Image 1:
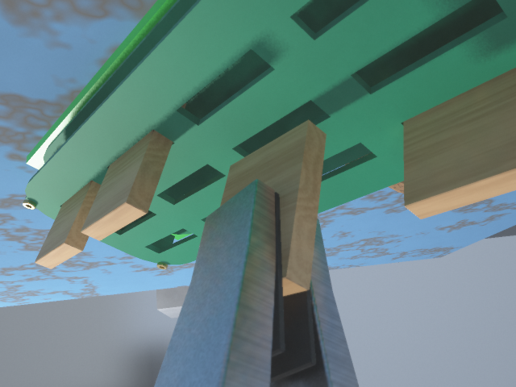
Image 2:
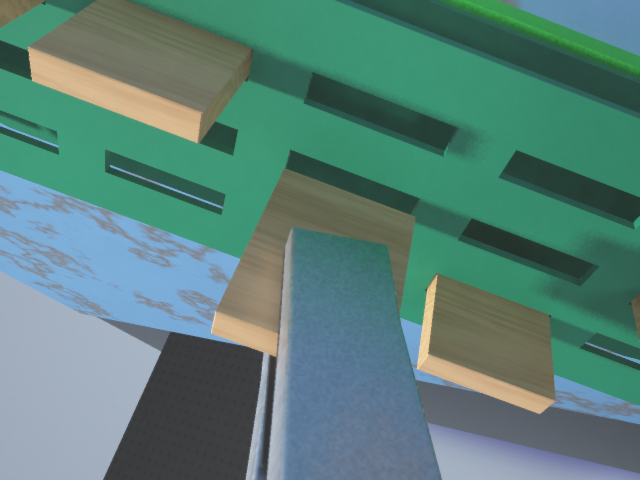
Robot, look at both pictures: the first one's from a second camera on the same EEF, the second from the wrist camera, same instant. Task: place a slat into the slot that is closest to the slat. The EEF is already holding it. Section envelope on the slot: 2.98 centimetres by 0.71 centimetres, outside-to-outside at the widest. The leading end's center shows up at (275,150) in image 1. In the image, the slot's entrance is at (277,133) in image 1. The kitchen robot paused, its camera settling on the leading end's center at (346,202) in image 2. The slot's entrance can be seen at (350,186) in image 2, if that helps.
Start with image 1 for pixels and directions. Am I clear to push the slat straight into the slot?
Yes. It's lined up and straight, so push it straight in.
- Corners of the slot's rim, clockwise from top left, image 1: (231,148), (310,99), (330,116), (250,161)
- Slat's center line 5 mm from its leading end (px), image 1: (272,166)
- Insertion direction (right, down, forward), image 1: [0.16, -0.83, 0.54]
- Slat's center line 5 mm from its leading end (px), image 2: (341,217)
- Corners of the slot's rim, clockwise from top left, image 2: (290,149), (421,198), (408,221), (283,174)
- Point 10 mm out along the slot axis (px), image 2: (341,215)
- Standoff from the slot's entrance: 5.6 mm
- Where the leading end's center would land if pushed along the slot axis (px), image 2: (351,186)
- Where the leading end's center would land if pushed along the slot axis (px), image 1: (278,133)
